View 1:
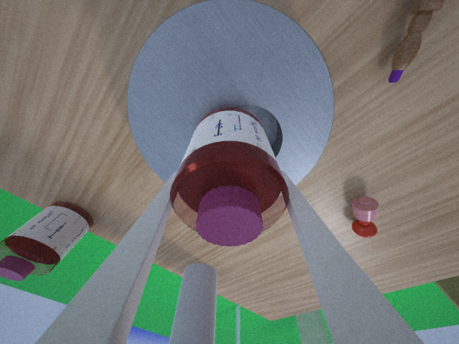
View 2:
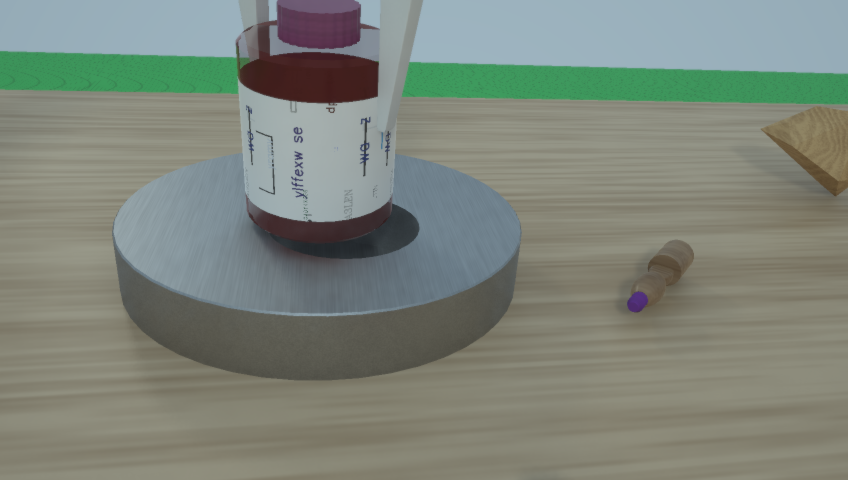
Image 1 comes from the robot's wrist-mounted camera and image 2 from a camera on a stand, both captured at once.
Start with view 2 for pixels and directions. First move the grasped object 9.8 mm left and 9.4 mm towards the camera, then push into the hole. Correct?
No. That move goes the wrong way. Tilt the grasped object's back end 5° away from the camera, pivoting on its leading end. Shift the grasped object 9.8 mm right and 9.4 mm towards the camera. Then push it straight in.
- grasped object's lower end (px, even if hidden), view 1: [229, 142]
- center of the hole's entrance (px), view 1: [245, 142]
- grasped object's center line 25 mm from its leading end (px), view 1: [229, 158]
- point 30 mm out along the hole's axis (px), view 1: [246, 159]
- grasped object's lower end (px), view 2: [320, 208]
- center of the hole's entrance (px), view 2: [344, 224]
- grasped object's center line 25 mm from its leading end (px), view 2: [319, 152]
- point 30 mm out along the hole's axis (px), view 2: [345, 153]
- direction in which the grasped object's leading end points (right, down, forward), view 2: [-0.07, 0.86, 0.51]
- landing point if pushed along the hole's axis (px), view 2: [320, 214]
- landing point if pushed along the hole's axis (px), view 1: [229, 141]
